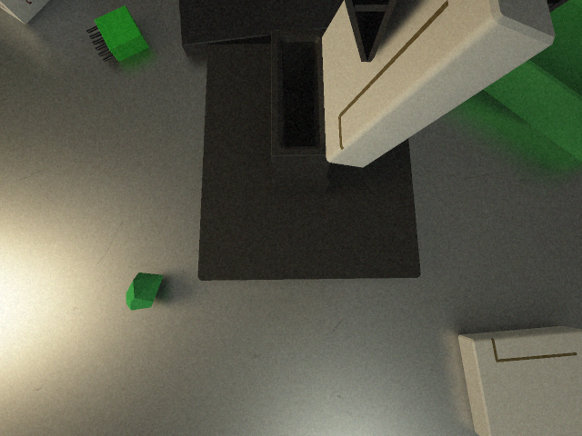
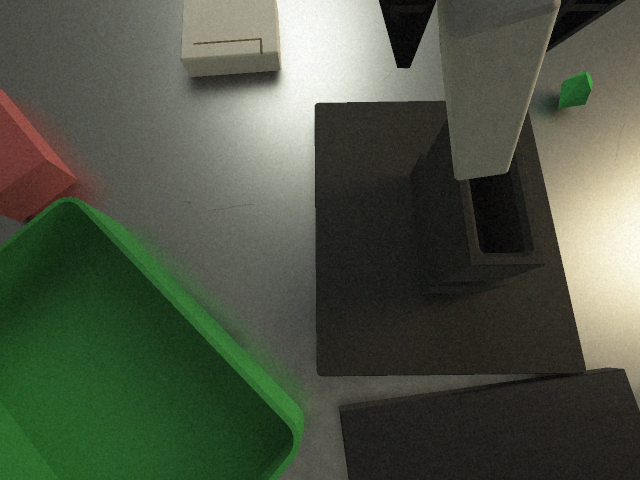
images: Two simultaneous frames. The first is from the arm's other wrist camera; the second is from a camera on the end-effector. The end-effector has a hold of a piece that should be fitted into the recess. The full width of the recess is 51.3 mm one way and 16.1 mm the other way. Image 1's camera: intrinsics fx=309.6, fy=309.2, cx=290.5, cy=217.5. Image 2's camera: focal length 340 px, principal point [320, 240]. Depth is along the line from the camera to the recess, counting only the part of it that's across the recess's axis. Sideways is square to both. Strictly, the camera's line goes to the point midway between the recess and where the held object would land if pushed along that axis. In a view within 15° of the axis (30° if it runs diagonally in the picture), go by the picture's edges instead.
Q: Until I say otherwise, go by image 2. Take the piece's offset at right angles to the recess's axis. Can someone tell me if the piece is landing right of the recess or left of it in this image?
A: It's landing left of it.
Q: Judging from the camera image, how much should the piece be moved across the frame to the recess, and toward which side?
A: 22.7 mm toward the right
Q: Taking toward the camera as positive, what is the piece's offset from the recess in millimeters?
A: -4.2 mm
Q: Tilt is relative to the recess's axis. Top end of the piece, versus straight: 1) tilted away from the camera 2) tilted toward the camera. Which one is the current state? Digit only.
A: 2
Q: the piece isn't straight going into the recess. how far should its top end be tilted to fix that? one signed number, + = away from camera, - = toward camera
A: +15.9°
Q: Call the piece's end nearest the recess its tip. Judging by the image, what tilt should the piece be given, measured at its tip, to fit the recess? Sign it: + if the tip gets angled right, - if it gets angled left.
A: -14.2°
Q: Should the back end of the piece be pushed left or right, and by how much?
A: Right, 14.2°
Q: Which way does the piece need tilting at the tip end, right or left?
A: Left
